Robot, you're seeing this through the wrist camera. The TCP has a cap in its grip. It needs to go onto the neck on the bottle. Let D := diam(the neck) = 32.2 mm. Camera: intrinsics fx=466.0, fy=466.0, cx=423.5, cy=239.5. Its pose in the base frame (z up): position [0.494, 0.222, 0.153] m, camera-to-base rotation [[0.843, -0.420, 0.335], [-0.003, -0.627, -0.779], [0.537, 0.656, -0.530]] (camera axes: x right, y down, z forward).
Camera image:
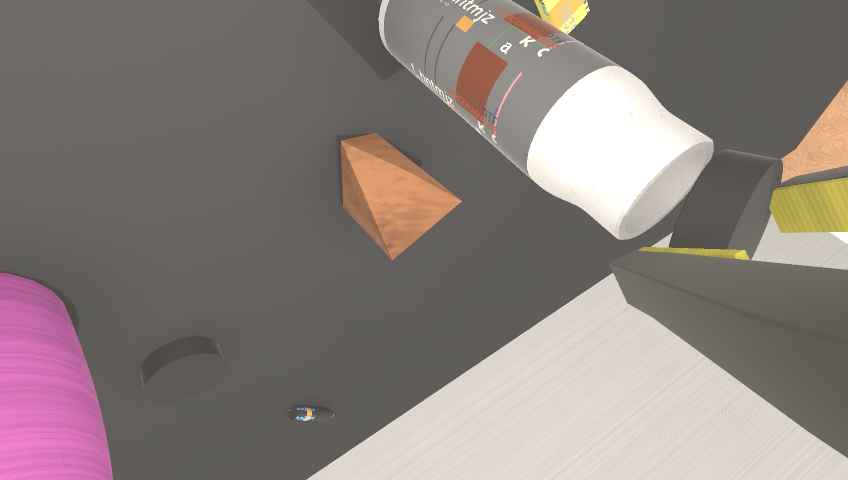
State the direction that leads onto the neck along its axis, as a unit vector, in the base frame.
[0.00, 0.00, -1.00]

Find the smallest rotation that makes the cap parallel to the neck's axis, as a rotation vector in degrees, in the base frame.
[17, -13, 0]

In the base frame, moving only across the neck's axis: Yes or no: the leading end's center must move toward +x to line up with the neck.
no

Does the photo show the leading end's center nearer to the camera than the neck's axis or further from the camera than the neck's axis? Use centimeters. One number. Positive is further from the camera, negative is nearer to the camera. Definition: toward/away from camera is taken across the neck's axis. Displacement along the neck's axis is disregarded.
+0.5

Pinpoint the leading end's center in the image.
(698, 222)

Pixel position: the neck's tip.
(665, 193)

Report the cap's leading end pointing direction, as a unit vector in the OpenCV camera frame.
[-0.68, -0.33, 0.65]

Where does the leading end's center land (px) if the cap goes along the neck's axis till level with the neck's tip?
(668, 199)

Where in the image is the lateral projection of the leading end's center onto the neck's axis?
(697, 217)
